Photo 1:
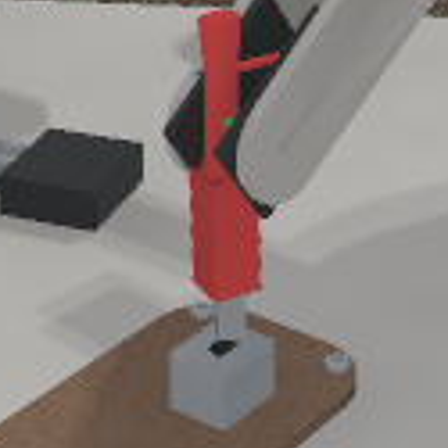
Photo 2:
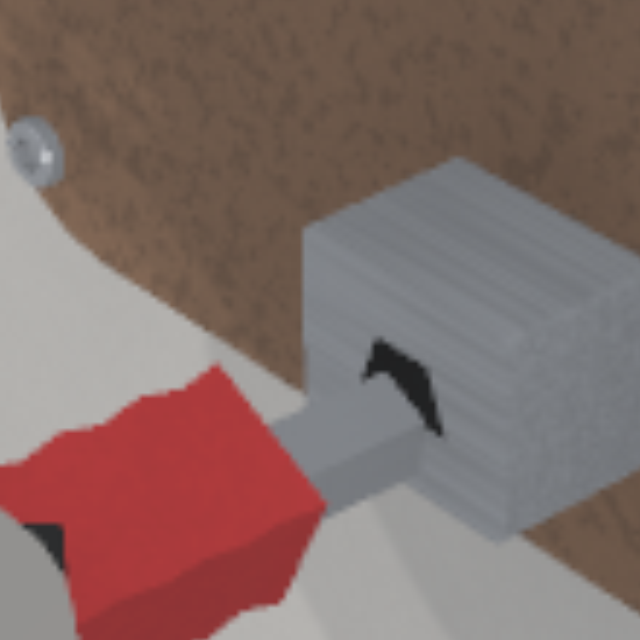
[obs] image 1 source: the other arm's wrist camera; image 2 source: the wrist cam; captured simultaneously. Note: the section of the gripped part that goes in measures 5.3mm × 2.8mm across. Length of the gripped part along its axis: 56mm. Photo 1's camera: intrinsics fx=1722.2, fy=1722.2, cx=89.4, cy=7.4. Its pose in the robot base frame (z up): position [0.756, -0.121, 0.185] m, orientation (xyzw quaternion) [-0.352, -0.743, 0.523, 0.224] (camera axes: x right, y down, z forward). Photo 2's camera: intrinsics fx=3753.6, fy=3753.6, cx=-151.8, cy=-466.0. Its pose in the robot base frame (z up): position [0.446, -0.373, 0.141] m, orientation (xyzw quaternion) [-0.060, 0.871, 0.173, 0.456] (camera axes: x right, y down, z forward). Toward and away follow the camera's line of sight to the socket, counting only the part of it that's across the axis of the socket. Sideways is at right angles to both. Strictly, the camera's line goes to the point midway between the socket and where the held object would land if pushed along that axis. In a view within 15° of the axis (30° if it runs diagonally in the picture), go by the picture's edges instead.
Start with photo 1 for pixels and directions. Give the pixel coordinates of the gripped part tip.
(228, 333)
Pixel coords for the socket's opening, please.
(221, 346)
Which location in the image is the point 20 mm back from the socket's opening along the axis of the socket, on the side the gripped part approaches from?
(220, 238)
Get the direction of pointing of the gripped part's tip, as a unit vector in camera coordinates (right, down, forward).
[0.05, 0.93, 0.37]
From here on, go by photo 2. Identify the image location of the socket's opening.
(401, 382)
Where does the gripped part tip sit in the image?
(397, 412)
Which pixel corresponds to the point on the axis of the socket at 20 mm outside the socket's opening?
(80, 542)
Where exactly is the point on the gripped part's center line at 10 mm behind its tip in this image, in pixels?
(235, 489)
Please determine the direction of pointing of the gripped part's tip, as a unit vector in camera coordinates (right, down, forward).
[0.83, -0.24, 0.50]
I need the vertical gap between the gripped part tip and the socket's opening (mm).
1.8
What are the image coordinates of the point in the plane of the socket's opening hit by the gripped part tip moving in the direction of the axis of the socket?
(425, 398)
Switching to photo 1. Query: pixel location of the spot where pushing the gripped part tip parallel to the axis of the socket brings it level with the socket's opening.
(228, 342)
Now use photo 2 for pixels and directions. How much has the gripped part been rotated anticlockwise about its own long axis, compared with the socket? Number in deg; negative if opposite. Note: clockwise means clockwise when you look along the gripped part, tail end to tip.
-24.5
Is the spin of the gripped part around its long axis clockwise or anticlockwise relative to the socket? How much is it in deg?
24.5° clockwise
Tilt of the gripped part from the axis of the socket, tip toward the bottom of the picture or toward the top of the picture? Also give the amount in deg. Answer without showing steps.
1.1° down
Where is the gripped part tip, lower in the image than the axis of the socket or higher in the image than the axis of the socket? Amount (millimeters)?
1.2 mm lower
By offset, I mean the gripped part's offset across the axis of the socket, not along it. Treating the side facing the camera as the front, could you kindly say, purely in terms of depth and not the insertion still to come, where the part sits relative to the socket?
In front of it
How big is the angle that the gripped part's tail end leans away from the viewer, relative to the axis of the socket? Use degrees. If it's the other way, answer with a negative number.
1.3
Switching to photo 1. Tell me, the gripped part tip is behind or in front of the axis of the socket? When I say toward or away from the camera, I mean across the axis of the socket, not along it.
behind
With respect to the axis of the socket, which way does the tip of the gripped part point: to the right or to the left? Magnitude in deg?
1.0° right
